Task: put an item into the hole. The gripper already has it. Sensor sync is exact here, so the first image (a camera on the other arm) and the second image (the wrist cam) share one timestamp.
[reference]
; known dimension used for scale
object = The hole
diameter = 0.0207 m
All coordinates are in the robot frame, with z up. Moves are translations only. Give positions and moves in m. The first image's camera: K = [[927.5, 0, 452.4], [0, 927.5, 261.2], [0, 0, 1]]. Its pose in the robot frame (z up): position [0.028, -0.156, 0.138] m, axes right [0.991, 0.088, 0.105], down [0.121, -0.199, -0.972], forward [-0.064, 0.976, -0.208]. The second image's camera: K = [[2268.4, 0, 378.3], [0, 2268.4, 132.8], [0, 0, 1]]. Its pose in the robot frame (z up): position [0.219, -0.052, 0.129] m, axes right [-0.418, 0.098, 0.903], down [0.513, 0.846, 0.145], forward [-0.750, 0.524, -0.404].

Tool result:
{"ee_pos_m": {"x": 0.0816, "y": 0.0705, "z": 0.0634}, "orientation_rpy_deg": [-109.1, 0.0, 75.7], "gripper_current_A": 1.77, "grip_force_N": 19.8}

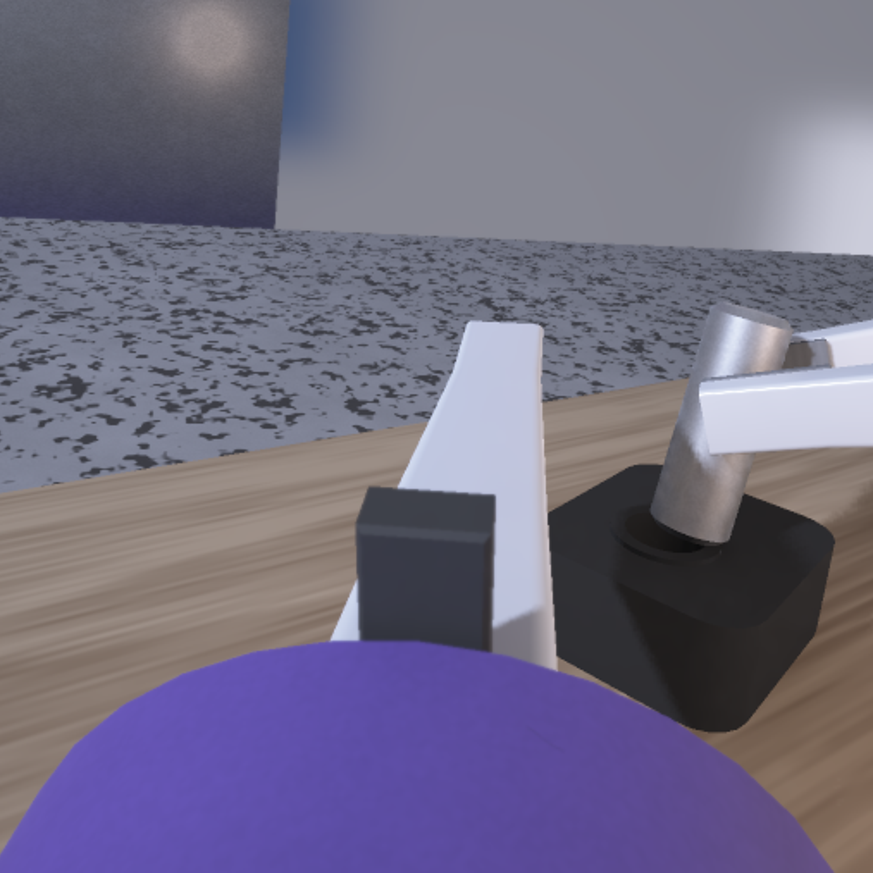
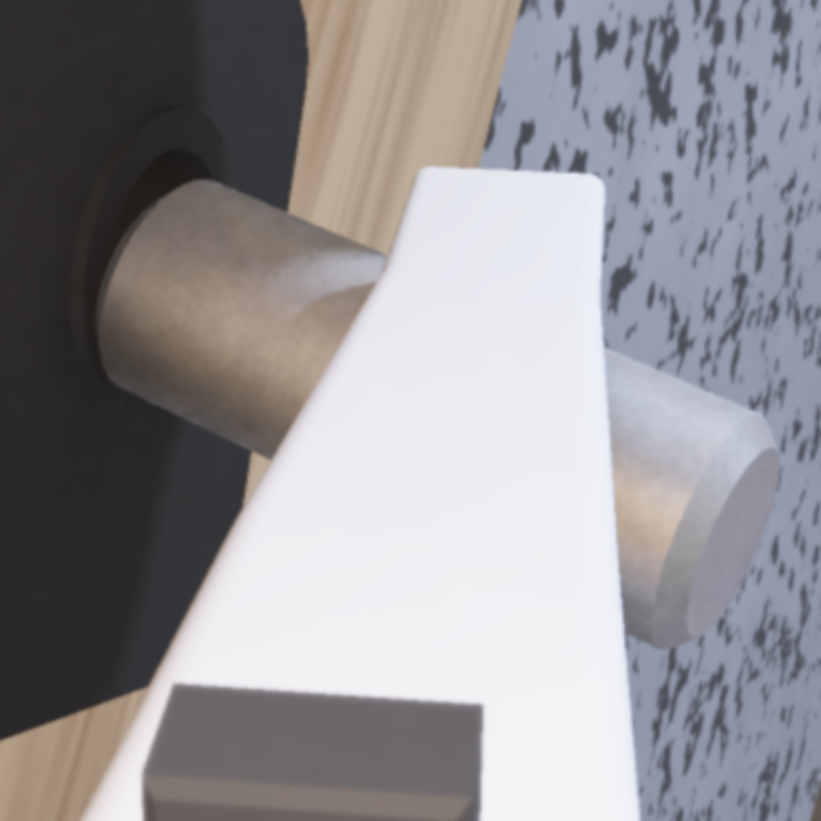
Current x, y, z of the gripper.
{"x": 0.0816, "y": 0.0705, "z": 0.0634}
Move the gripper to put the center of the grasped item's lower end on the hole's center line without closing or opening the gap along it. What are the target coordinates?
{"x": 0.0767, "y": 0.0721, "z": 0.0634}
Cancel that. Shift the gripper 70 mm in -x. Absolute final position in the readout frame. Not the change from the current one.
{"x": 0.0116, "y": 0.0705, "z": 0.0634}
